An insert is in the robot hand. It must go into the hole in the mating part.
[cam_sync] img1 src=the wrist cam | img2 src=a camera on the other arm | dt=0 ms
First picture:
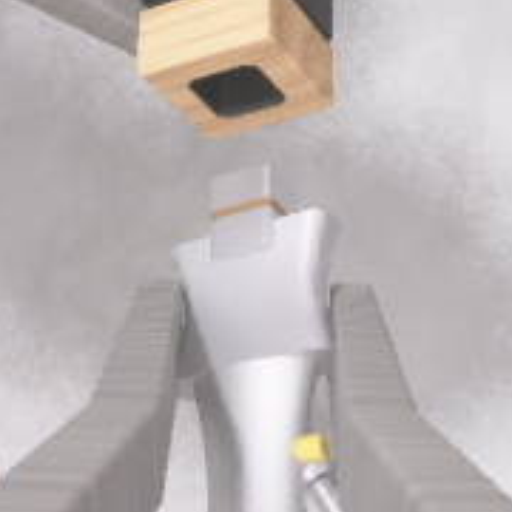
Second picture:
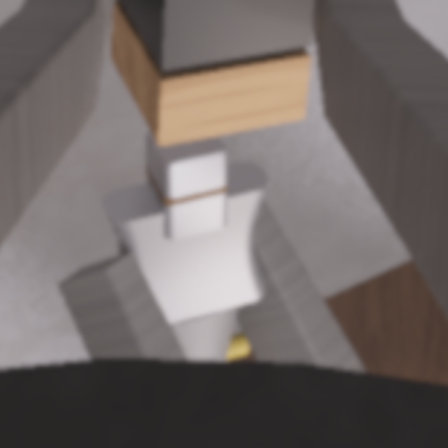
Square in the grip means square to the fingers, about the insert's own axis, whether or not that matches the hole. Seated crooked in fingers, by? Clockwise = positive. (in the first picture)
-28°
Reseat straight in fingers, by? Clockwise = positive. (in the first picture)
+28°
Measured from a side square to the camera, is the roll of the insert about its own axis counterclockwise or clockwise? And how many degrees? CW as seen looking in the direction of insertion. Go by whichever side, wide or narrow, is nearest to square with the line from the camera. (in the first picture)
Counterclockwise, 28°
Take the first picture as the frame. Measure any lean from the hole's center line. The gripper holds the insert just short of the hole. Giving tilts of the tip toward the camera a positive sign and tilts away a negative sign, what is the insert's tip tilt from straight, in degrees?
-3°
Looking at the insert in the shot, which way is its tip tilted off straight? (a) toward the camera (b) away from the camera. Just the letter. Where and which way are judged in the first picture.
b
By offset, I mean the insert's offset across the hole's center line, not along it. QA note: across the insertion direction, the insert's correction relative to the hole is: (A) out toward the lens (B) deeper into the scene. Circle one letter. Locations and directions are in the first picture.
A
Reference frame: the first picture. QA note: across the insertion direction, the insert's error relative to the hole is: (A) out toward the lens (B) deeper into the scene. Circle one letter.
B
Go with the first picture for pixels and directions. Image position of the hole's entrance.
[237, 92]
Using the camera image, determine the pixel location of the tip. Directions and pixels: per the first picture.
[254, 185]
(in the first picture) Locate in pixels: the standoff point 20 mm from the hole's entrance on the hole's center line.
[233, 273]
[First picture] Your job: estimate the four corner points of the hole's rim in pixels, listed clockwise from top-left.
[186, 83], [252, 64], [286, 101], [222, 119]
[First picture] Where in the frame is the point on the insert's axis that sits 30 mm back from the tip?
[255, 468]
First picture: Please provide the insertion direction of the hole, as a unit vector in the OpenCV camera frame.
[0.01, -0.91, 0.41]
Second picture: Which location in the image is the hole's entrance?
[205, 91]
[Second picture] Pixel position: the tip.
[186, 139]
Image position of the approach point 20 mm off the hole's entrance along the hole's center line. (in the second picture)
[194, 252]
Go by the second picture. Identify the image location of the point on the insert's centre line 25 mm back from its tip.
[187, 329]
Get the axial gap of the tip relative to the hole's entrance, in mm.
8.6 mm
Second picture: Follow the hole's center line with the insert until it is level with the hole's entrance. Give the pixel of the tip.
[190, 69]
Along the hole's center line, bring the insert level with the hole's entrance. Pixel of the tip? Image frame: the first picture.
[255, 111]
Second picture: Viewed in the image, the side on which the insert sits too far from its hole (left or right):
Left
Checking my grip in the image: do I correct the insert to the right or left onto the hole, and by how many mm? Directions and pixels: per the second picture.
Right, 1.6 mm
